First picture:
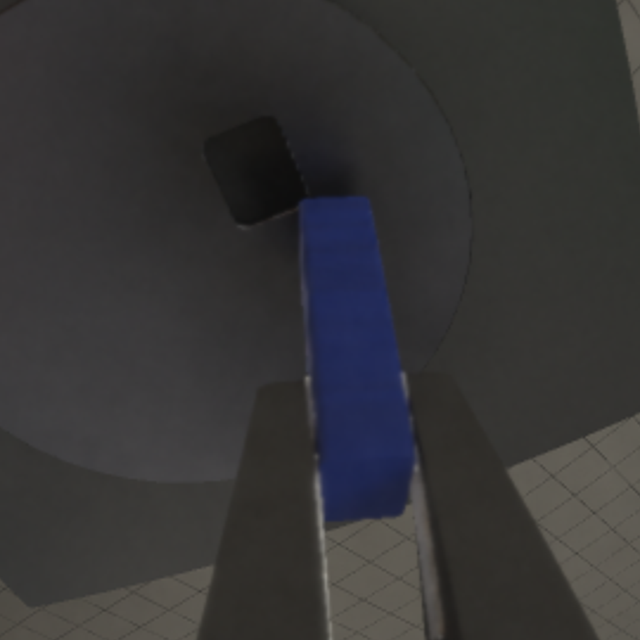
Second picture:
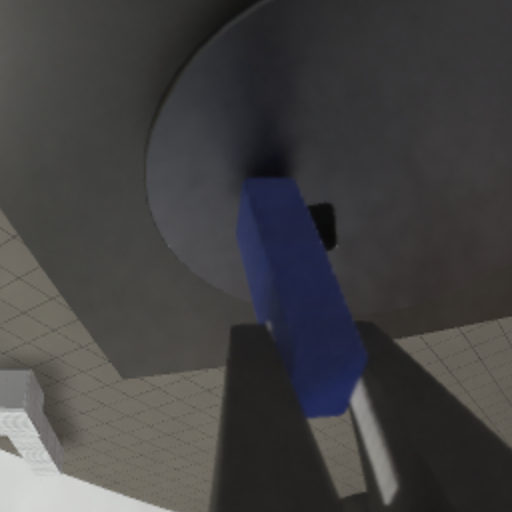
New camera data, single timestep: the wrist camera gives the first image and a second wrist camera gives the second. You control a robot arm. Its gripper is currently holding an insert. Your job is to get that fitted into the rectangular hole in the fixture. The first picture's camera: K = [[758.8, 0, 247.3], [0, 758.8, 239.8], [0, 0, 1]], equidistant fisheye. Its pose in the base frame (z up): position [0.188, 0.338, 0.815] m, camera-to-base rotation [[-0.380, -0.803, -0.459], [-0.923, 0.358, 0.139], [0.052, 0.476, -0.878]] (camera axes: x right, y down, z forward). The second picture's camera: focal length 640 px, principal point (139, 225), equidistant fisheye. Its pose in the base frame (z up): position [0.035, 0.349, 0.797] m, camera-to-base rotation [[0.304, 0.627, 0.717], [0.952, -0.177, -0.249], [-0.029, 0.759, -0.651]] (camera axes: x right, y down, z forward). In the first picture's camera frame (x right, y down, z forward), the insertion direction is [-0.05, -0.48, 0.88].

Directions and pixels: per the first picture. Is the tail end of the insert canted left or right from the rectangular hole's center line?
Left
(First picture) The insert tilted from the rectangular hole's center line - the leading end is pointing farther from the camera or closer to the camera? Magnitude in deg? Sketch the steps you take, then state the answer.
If it were straight, the insert would be seen about 30° from end-on
It's seen about 41° from end-on
Its tail end leans 41 - 30 = 11° farther from the camera, so its leading end points closer to the camera
=> Closer, 11 degrees
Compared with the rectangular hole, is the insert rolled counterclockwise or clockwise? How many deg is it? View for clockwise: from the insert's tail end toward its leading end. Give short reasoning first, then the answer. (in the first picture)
Across its leading end, its midline runs from (299, 236) to (367, 233)
Matched to the rectangular hole, that would run from (301, 244) to (366, 224)
So it's rolled about 19° clockwise
=> Clockwise, 19 degrees
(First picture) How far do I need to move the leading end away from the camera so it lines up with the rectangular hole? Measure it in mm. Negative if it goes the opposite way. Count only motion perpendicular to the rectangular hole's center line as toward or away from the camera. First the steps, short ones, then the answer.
The first picture: leading end at (333, 234), rectangular hole at (256, 174)
The second picture: leading end at (265, 209), rectangular hole at (307, 231)
Let g be the gap along the axis, d the offset away from the first picture's camera, and s the offset to the right in the first picture
s ≈ 9.3 mm
In the first picture it looks 11.1 mm out along the axis: 0.4 g + 0.91 d - 0.09 s = 11.1
In the second picture it looks -5.8 mm out along the axis: 0.78 g - 0.62 d - 0.1 s = -5.8
Solving: g = 3.1 mm, d = 11.8 mm
=> -11.8
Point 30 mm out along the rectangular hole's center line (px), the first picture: (272, 276)
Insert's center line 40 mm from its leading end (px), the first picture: (360, 455)
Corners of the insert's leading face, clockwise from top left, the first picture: (298, 199), (370, 196), (365, 267), (299, 270)
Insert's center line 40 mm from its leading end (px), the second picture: (315, 363)
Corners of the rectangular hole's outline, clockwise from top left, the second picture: (274, 212), (332, 201), (338, 248), (284, 258)
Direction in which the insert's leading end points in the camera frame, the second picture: [-0.04, -0.60, 0.80]
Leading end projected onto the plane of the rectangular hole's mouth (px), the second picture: (263, 197)
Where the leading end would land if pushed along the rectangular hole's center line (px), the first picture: (330, 225)
